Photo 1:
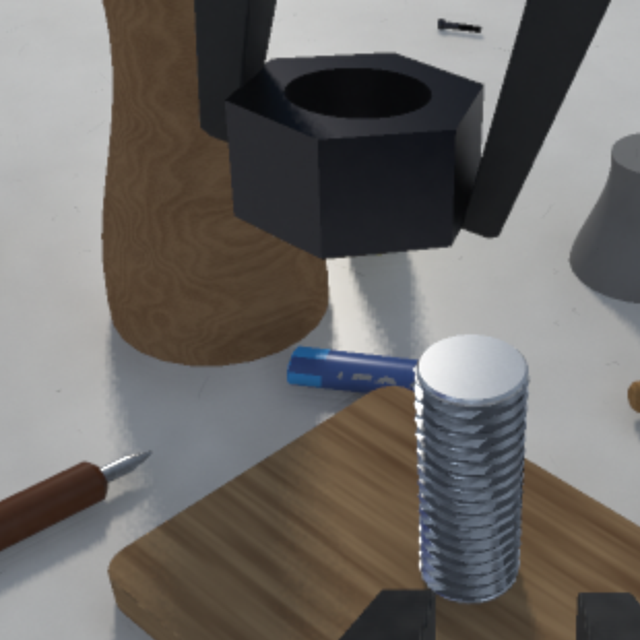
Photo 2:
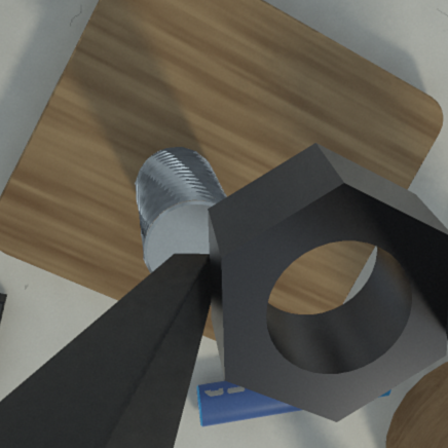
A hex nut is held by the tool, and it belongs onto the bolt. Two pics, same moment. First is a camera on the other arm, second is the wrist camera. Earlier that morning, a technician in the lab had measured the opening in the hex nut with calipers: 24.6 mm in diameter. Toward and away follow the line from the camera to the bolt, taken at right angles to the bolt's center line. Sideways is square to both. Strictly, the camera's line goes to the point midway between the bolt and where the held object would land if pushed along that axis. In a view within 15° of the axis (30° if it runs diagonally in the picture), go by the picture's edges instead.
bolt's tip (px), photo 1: (472, 366)
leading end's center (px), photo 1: (360, 206)
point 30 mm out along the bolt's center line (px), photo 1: (474, 237)
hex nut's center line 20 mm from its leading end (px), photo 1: (358, 94)
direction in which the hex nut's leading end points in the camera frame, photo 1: [-0.05, 0.79, 0.60]
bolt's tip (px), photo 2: (195, 249)
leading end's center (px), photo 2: (313, 256)
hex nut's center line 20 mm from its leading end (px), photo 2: (339, 308)
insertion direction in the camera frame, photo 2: [-0.23, -0.25, 0.94]
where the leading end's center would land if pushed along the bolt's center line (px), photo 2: (273, 199)
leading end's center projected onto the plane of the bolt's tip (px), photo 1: (370, 385)

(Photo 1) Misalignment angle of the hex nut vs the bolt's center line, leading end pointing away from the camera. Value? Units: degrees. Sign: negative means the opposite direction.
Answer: -6

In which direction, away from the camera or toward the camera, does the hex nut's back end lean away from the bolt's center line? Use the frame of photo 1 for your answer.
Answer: away

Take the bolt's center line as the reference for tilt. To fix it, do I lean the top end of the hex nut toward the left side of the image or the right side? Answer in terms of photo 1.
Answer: Left side

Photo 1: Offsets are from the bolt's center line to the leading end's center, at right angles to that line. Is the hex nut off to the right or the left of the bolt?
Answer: It's off to the left.

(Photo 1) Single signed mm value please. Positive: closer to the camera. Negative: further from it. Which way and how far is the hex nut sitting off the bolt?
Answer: 5.7

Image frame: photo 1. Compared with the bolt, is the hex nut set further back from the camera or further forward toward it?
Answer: Further forward

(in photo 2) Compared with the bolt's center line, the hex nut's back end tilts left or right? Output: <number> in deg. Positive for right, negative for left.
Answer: -3
